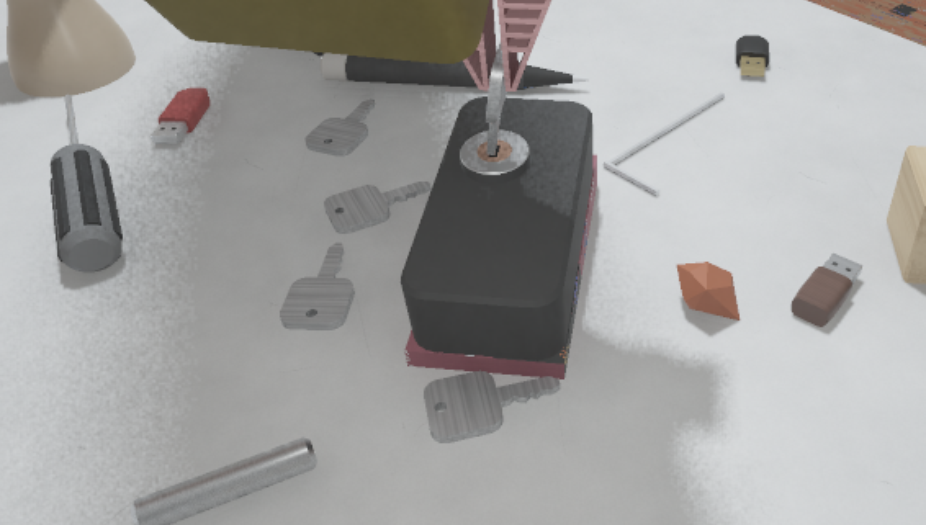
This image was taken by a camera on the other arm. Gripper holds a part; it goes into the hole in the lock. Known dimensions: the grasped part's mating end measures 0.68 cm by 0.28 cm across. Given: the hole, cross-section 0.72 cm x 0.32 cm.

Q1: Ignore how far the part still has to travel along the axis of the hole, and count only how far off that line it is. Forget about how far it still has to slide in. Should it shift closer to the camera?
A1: No
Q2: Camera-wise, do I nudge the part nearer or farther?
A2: farther
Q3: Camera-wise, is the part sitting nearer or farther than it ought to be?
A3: nearer
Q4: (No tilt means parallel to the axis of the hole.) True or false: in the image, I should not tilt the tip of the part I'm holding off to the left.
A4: True
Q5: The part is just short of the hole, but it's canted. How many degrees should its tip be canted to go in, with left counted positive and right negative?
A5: -9.9°
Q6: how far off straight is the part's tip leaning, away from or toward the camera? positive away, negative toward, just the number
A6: +3.5°
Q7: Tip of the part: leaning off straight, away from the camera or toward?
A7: Away
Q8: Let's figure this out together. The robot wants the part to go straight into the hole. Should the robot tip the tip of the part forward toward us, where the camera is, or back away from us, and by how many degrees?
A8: Forward toward us, 3.5 degrees.
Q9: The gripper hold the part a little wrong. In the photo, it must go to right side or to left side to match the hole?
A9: Right side
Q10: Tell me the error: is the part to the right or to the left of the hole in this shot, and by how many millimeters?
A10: To the left, 1.3 millimeters
